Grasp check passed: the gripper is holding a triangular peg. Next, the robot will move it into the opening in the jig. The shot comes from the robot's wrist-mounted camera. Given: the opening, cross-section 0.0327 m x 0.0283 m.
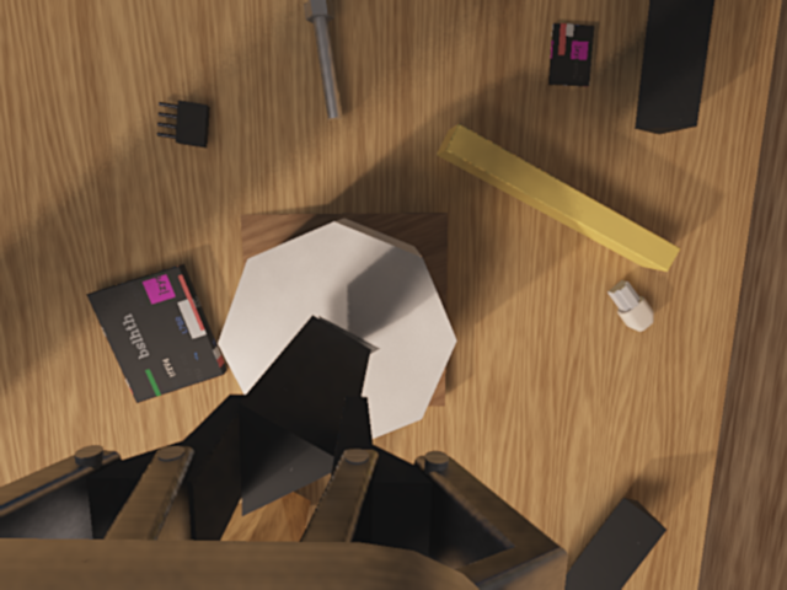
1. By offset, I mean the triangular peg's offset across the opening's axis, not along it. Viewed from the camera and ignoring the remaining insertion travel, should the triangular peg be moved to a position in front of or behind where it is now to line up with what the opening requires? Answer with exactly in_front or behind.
behind

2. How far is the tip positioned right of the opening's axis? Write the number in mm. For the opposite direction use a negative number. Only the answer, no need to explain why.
-3.6

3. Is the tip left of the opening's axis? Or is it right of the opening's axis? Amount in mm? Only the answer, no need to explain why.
left, 3.6 mm

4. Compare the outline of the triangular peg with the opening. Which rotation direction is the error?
Clockwise

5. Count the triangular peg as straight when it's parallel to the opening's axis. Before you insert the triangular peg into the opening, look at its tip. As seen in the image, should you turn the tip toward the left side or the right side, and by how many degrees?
The left side, 2 degrees
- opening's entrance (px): (340, 349)
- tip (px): (332, 348)
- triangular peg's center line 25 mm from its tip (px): (322, 367)
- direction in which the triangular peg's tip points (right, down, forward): [0.01, -0.18, 0.98]
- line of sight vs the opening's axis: 19 degrees
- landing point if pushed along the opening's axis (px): (334, 341)
